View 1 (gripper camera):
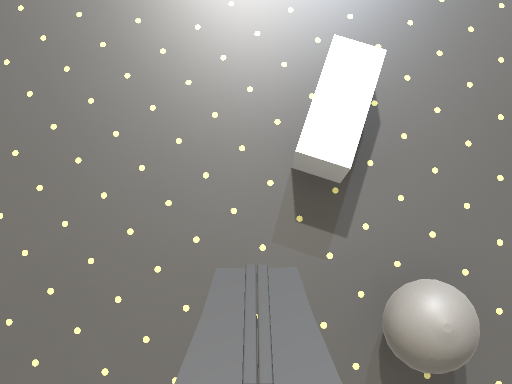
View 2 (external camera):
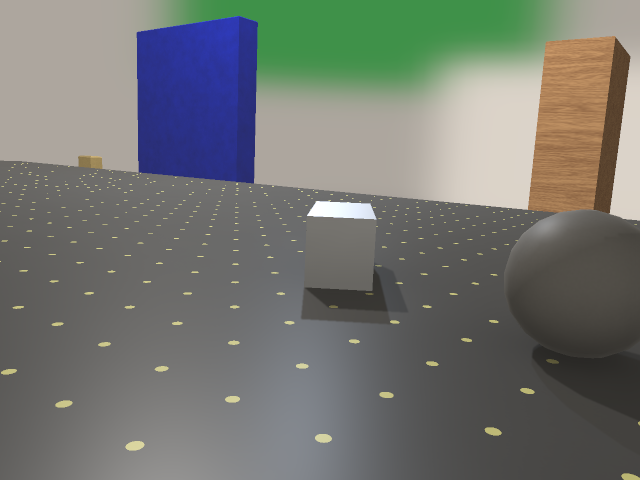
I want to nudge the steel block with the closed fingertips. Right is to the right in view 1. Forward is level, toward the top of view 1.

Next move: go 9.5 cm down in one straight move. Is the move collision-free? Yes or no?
Yes
